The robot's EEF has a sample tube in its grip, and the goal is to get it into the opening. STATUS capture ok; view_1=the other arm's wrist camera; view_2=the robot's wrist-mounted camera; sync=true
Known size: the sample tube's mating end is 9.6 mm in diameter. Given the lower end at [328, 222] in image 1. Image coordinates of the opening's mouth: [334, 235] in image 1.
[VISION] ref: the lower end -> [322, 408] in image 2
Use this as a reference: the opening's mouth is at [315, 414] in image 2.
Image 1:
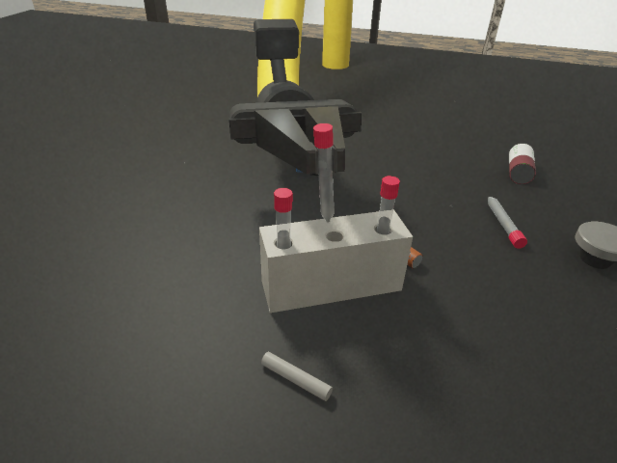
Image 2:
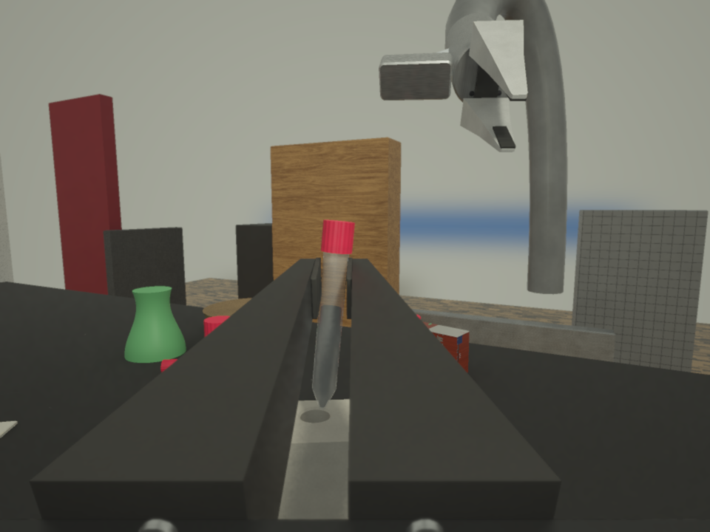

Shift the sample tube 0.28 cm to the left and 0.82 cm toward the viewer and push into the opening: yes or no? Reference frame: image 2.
No. That move goes the wrong way. Tilt the sample tube's back end 5° to the left, pivoting on its lower end. Shift the sample tube 0.28 cm to the left and 0.82 cm away from the viewer. Then slide it straight in.

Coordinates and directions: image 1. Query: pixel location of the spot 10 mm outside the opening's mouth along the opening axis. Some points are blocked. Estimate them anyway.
[335, 224]

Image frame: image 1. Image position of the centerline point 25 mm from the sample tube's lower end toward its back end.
[326, 193]

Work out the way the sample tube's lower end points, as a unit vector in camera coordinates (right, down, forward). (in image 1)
[0.07, 0.78, 0.62]

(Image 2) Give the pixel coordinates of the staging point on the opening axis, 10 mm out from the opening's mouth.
[314, 391]

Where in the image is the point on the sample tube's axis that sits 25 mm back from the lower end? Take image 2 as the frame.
[327, 348]

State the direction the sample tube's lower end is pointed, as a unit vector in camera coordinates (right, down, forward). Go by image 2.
[-0.10, 0.99, 0.13]

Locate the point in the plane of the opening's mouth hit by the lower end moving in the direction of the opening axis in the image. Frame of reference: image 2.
[322, 423]

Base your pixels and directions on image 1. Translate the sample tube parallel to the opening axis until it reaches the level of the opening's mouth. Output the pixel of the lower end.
[327, 229]

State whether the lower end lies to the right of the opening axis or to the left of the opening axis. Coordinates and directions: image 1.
left

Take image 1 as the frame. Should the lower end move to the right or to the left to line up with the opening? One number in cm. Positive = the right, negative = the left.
0.55
